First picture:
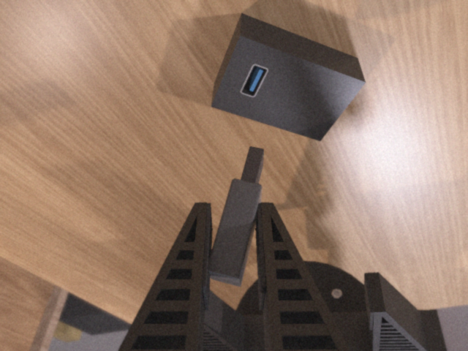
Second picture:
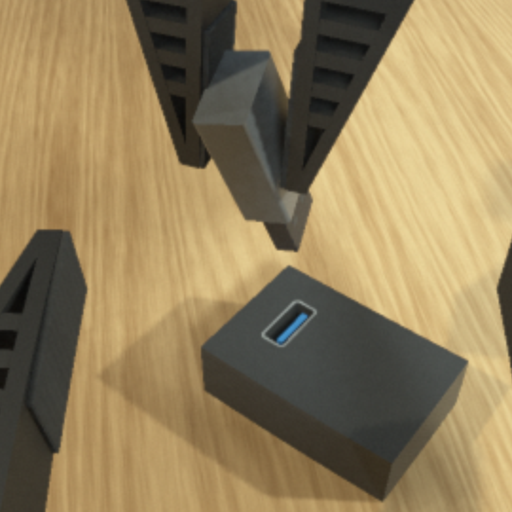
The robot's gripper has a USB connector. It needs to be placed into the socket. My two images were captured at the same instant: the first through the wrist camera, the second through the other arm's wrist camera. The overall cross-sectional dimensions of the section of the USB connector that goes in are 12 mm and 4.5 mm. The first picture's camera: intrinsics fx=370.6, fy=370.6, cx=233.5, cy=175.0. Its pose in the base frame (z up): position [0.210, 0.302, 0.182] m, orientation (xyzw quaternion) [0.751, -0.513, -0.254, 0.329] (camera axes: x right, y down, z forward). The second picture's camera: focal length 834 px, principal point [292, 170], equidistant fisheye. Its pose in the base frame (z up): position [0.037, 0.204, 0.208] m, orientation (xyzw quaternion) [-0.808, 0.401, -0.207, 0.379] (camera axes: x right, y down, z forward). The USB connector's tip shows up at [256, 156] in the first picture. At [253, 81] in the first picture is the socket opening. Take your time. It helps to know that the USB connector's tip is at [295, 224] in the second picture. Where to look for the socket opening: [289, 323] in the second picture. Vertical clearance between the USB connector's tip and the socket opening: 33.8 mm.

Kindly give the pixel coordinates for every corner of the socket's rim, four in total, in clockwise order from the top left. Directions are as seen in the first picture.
[254, 64], [267, 69], [253, 96], [241, 92]
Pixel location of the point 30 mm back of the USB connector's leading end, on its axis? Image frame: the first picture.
[232, 248]
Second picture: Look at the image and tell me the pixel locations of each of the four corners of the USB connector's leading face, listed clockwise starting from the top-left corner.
[291, 198], [313, 199], [298, 252], [276, 250]
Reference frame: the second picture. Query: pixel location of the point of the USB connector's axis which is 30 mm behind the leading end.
[248, 122]
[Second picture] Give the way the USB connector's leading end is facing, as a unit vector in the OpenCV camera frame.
[0.25, 0.60, 0.76]
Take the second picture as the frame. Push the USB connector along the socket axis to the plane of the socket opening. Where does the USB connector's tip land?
[290, 338]
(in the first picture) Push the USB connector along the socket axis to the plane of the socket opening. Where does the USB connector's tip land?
[257, 91]
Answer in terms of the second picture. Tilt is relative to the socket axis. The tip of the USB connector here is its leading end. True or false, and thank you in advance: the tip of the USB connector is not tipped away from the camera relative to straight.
False
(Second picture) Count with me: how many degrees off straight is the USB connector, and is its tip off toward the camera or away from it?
13.4 degrees, away from the camera.
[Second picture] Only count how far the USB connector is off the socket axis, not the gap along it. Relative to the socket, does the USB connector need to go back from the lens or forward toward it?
Back from the lens, 4.5 mm.
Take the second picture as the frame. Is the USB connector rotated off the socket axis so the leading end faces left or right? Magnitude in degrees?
Right, 15.9°
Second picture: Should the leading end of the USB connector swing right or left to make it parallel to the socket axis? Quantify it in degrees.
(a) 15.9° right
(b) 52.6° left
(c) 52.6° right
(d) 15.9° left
d
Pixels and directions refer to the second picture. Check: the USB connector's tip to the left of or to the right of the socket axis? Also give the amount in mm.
Right, 0.3 mm
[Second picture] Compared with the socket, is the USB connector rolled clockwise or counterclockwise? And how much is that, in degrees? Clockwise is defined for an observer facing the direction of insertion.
Counterclockwise, 20.3°
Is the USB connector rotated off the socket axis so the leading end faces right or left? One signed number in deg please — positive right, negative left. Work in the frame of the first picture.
12.8
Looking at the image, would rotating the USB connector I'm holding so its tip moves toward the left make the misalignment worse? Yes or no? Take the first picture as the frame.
No
